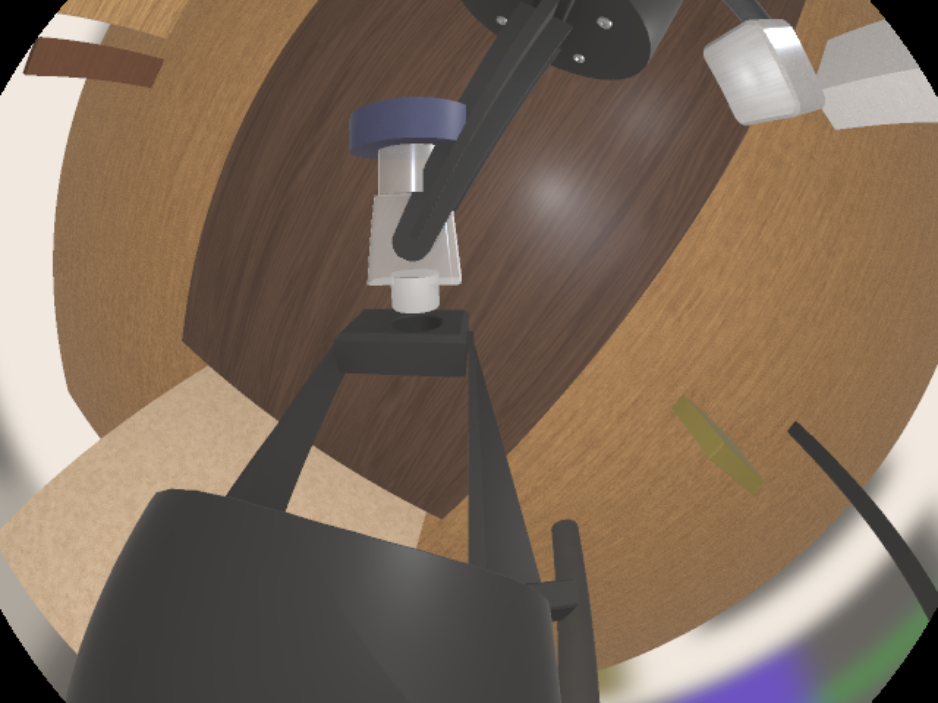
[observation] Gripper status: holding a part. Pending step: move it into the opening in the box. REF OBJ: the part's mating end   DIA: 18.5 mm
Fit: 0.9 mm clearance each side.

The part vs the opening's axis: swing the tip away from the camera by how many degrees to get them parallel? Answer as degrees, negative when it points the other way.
0
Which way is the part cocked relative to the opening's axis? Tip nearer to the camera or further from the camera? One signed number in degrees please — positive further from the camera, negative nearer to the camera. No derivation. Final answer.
0
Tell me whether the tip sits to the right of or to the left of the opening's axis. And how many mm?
0.0 mm
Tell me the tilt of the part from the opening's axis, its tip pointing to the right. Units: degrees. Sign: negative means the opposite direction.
0
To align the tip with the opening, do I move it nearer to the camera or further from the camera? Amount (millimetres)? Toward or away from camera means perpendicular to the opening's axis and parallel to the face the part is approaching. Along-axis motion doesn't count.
0.0 mm
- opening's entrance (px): [416, 322]
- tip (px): [415, 306]
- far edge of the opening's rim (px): [416, 314]
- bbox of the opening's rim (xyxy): [391, 314, 442, 331]
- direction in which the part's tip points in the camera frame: [-0.01, 0.91, 0.42]
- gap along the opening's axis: 6.6 mm
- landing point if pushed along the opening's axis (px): [416, 322]
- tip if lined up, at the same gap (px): [415, 306]
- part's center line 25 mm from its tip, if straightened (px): [413, 242]
